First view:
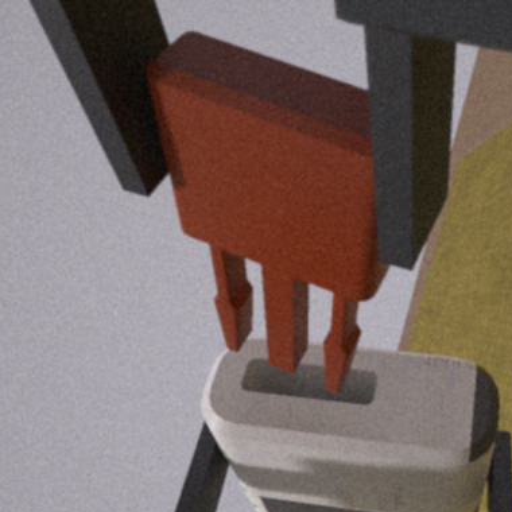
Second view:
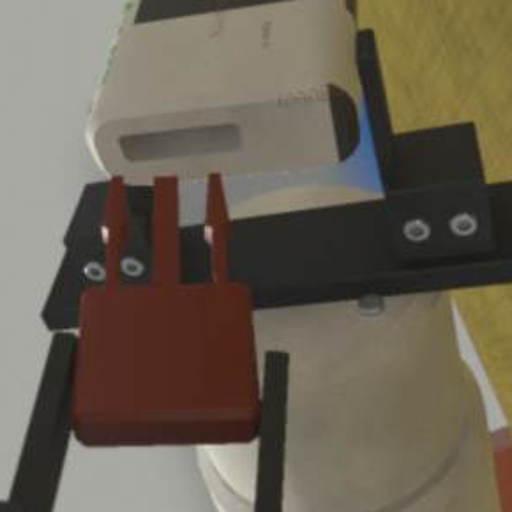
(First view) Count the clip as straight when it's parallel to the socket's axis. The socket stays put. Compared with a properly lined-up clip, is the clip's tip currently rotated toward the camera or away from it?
The tip is rotated 4° away from the camera.
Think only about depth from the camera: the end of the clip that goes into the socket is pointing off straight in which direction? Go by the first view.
Away from the camera
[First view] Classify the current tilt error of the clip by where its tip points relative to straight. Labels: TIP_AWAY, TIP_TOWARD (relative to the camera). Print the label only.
TIP_AWAY
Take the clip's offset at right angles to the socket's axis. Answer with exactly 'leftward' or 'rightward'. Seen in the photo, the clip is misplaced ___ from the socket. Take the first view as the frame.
leftward
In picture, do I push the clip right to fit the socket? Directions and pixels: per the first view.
Yes
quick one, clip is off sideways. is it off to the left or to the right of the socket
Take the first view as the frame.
to the left
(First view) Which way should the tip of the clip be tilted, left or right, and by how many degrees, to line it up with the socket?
Right, 7 degrees
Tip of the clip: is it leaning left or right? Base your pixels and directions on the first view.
Left.
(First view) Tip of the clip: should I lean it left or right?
Right.
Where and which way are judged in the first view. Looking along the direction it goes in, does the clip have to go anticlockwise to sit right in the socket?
Yes
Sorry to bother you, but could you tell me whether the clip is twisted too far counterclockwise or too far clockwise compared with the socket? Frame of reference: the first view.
Clockwise
